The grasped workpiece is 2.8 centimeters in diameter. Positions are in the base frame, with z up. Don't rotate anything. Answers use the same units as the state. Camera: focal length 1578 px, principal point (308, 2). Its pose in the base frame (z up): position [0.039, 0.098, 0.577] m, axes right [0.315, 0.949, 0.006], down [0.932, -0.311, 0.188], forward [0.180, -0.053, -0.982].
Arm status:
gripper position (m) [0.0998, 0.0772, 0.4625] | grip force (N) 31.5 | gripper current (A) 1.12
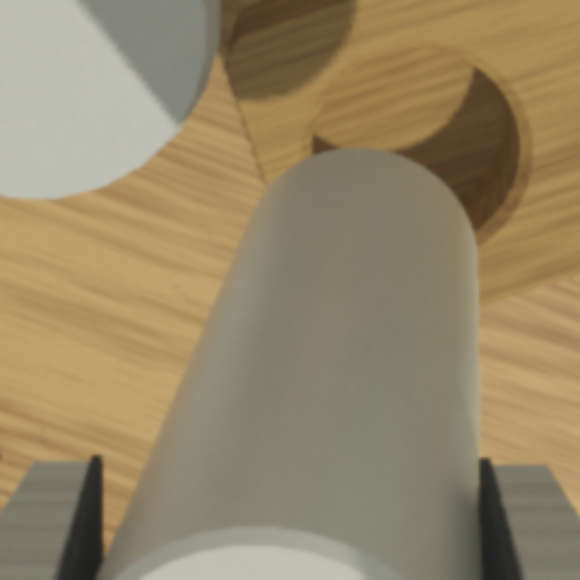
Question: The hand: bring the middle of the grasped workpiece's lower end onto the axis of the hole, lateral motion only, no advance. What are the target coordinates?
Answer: [0.1013, 0.0869, 0.4625]
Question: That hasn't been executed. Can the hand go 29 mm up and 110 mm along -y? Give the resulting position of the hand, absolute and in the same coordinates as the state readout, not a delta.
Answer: [0.0998, -0.0328, 0.4915]
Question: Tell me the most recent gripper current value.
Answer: 1.12 A
